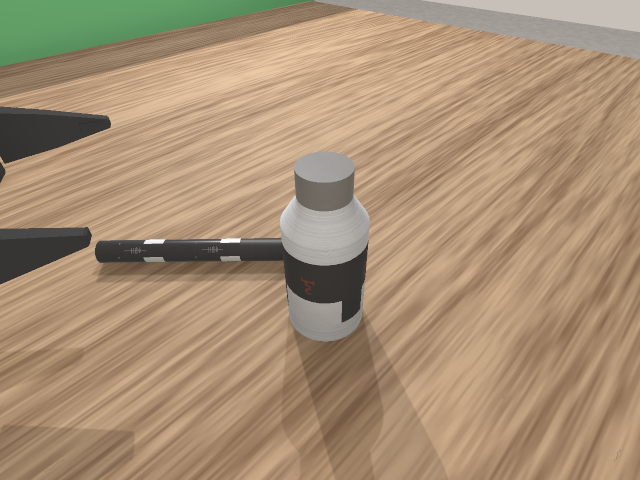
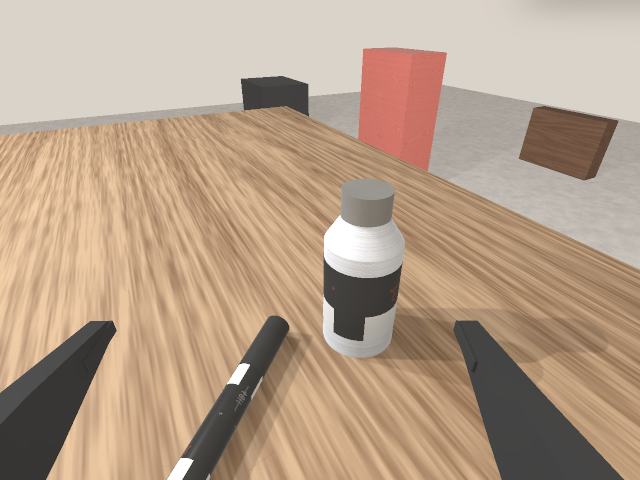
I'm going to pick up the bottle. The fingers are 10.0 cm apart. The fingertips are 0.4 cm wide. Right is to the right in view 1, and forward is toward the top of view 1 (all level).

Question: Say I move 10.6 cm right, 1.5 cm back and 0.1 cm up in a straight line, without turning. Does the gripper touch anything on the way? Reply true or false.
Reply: false
